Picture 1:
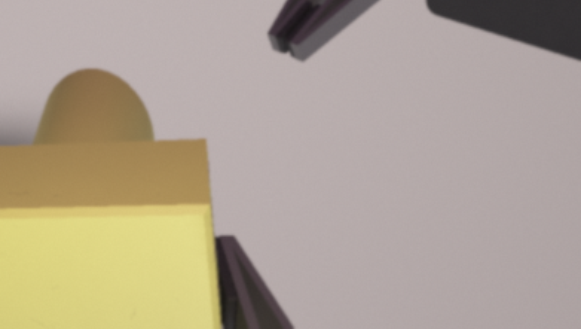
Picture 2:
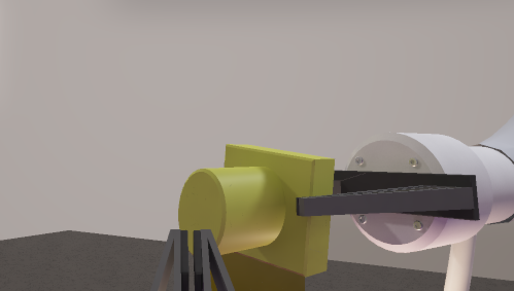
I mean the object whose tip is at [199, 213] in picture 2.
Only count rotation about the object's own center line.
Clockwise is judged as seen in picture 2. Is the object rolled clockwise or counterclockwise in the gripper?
Clockwise
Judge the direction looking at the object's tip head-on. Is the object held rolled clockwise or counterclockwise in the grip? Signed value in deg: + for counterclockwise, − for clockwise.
-8
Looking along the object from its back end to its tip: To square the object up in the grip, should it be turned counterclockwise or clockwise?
Clockwise
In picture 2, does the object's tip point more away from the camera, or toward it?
Toward
